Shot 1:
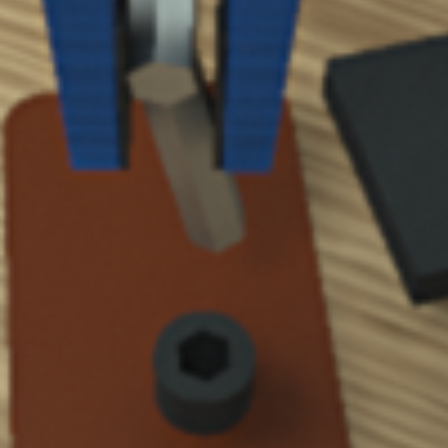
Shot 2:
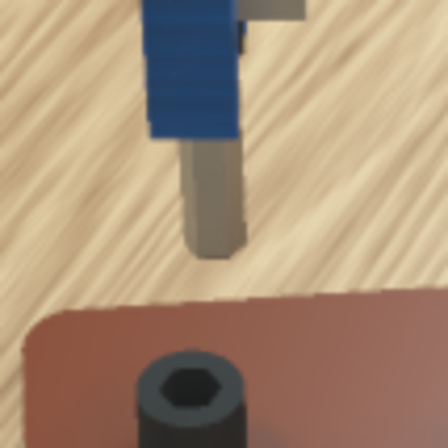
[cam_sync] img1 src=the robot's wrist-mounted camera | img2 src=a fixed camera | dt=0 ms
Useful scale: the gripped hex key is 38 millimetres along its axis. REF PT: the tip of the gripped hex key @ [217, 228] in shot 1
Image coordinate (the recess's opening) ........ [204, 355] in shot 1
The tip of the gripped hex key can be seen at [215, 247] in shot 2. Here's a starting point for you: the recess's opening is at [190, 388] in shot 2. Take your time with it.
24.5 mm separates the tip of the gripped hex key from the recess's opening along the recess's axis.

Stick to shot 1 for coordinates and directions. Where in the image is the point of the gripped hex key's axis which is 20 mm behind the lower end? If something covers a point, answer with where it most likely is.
[188, 133]
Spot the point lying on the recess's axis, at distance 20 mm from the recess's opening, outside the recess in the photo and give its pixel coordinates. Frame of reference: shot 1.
[207, 275]
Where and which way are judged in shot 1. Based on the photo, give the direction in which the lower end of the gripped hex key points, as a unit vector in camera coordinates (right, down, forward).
[0.17, 0.59, 0.79]
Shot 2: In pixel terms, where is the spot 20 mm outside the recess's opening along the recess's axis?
[184, 268]
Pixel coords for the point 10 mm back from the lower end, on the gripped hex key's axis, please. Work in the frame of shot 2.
[211, 174]
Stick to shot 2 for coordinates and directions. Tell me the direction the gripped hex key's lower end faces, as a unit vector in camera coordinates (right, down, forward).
[0.03, 0.87, 0.49]
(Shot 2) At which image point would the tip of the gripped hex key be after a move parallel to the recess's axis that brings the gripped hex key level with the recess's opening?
[221, 395]
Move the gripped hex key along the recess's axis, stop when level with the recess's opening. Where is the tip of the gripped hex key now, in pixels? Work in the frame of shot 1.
[213, 329]
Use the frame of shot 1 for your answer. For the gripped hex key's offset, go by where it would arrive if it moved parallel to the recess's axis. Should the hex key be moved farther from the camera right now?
No
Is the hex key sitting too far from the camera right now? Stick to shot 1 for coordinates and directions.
Yes
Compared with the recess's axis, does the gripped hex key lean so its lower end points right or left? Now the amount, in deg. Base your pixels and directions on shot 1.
11 deg right
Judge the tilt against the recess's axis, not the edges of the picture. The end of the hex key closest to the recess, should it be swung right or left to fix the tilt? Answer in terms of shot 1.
It should be swung left.
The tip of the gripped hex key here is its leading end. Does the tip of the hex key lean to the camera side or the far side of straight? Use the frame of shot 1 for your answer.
It leans to the far side, by 2°.
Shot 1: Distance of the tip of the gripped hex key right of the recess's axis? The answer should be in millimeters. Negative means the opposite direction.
1.1
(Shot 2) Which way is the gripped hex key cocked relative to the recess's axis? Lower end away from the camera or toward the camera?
Toward
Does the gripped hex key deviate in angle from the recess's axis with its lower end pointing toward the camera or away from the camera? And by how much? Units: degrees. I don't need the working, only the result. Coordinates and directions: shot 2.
11 deg toward
